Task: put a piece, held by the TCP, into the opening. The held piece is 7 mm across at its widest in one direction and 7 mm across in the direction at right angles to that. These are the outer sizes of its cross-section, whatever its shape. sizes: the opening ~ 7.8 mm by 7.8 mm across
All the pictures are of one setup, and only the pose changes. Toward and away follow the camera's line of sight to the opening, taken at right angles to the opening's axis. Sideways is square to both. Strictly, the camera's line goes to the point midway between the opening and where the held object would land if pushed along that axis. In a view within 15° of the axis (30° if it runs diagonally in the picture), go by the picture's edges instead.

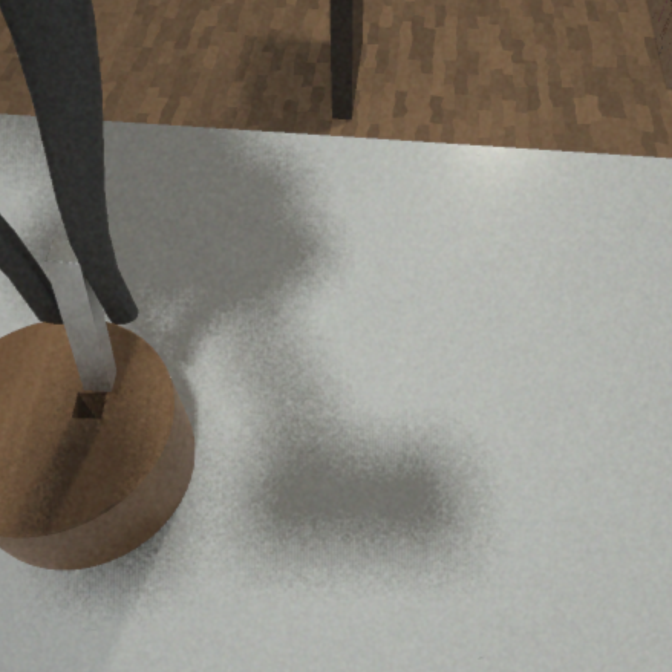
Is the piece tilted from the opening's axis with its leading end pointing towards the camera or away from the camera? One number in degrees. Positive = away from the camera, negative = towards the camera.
0
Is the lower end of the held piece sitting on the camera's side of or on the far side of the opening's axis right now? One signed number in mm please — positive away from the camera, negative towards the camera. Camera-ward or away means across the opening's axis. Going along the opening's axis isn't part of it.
1.7
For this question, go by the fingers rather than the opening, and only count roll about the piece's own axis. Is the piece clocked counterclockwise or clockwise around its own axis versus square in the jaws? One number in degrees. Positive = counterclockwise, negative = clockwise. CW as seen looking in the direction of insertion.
0
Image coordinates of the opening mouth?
x=89, y=405

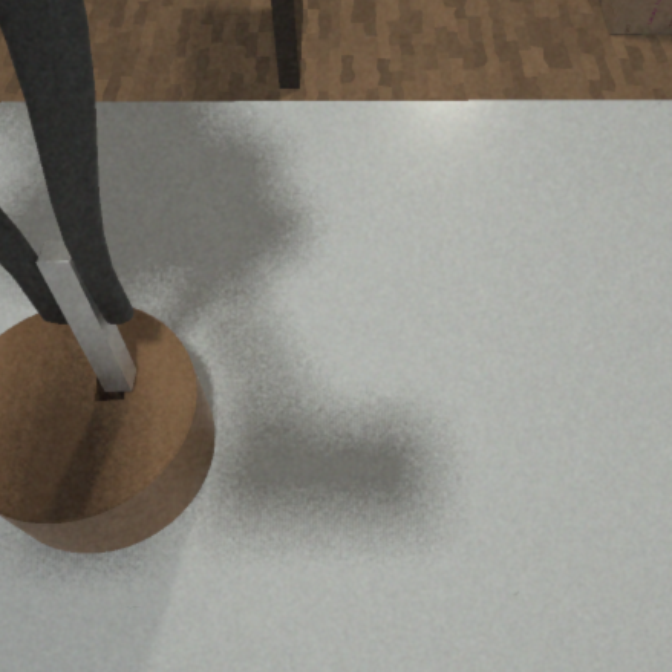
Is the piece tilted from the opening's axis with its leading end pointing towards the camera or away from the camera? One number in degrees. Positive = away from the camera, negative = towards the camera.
-8
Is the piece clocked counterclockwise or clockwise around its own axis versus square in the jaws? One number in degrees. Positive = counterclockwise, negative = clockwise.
0
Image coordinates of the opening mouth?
x=110, y=387
